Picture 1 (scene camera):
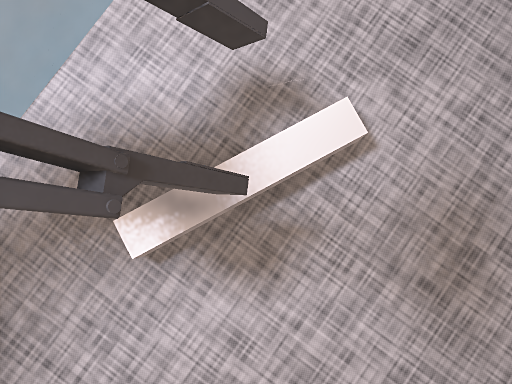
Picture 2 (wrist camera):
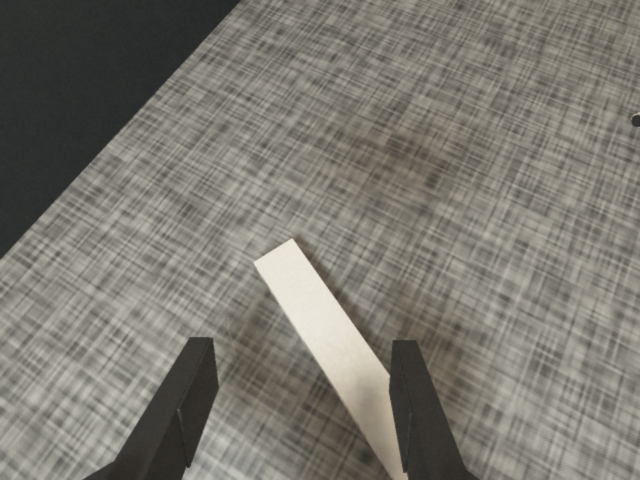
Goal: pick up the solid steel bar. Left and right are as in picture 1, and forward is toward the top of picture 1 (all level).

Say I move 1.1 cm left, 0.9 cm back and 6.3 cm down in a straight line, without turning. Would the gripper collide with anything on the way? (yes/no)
yes
